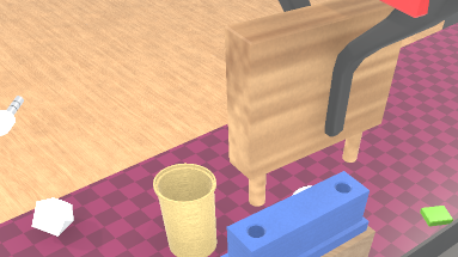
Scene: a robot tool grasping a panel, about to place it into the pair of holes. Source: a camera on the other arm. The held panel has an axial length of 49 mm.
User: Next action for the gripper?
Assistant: It's lined up and straight, so push it straight in.
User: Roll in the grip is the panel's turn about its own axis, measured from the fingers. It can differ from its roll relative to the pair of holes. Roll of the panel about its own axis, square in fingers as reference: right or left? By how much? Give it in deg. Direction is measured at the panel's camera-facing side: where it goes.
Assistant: 0.0°
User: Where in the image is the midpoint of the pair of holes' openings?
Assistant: (302, 207)
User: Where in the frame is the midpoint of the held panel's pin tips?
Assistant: (305, 179)
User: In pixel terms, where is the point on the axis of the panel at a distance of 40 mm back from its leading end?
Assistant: (321, 52)
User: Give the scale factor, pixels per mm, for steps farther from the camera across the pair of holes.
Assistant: 1.9
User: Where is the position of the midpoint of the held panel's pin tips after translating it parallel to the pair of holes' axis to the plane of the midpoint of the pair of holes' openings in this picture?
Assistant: (302, 207)
